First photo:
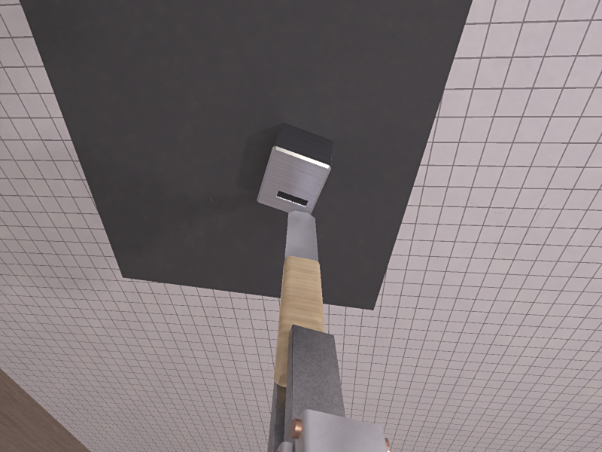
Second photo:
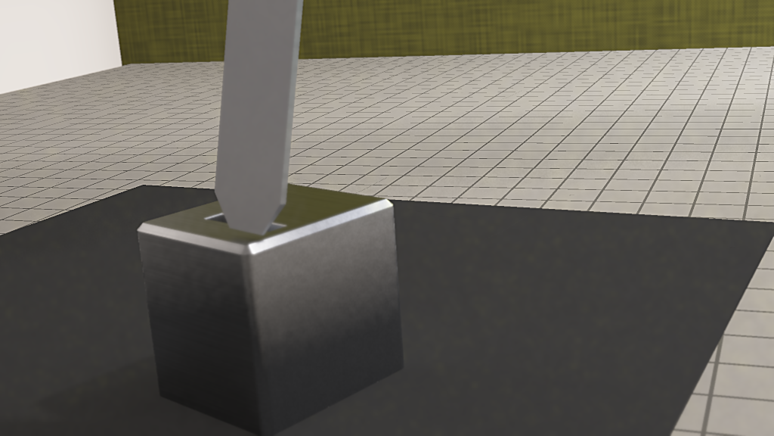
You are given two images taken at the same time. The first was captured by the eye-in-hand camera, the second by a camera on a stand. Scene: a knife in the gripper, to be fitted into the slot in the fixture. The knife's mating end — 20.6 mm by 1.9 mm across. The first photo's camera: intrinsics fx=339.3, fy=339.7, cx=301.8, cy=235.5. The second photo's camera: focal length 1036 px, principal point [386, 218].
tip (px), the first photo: [301, 212]
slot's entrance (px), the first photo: [292, 198]
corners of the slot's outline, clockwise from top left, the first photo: [278, 190], [308, 201], [305, 206], [276, 196]
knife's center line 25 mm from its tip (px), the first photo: [301, 226]
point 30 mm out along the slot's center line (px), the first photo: [286, 221]
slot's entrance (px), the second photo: [244, 222]
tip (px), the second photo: [246, 231]
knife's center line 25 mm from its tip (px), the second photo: [255, 124]
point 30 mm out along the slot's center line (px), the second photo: [231, 101]
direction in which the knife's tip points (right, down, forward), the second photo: [-0.10, 0.99, 0.14]
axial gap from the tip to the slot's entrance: 1 mm
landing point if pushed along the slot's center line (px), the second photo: [247, 236]
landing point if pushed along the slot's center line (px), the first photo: [301, 211]

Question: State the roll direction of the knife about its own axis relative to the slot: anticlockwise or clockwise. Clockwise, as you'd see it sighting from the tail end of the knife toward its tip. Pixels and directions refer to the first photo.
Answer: anticlockwise

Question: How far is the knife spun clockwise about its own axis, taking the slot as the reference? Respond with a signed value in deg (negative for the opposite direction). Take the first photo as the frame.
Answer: -7.0

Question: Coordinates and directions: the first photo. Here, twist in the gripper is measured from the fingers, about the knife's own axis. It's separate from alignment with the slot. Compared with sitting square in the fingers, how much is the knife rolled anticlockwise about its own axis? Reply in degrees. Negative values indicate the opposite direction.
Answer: +7.0

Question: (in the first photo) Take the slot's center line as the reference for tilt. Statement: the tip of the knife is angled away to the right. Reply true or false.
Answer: false

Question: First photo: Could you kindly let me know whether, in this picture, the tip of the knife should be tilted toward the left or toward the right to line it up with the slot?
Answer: The tip should be tilted toward the right.

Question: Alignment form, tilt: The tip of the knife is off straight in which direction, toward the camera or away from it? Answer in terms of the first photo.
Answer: The tip is off straight by 11.2° away from the camera.

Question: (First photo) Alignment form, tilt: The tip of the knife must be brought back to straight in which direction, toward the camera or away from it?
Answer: The tip must be brought back 11.2° toward the camera.

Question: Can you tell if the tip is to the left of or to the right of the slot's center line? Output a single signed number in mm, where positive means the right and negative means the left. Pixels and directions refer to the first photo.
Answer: +9

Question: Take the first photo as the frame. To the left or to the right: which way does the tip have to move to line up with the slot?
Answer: left

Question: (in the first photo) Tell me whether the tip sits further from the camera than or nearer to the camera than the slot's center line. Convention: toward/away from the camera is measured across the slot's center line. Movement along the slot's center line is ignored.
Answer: further

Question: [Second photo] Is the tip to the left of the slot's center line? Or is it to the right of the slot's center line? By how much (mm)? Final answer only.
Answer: 0 mm

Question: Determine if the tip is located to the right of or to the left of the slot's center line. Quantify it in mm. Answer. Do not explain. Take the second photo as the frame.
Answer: 0 mm
